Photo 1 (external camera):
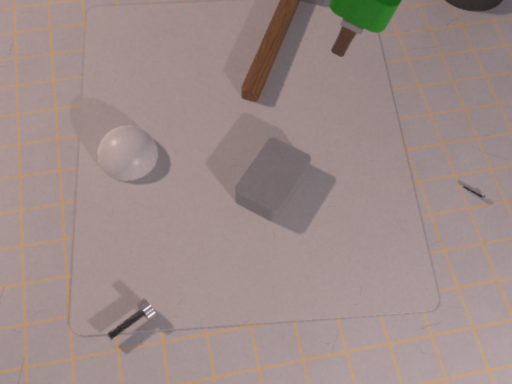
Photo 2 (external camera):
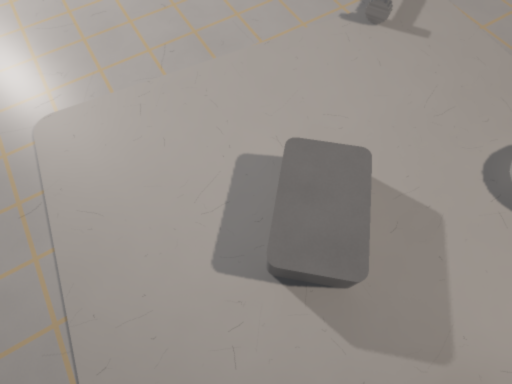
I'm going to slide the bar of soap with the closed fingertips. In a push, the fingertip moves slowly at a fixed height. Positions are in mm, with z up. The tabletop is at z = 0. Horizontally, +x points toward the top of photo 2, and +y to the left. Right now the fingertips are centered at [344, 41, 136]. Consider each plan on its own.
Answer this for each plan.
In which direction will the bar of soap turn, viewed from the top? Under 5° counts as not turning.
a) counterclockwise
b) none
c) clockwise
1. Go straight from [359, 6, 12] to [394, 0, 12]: a
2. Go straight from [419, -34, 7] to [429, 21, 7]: a
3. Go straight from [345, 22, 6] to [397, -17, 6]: a
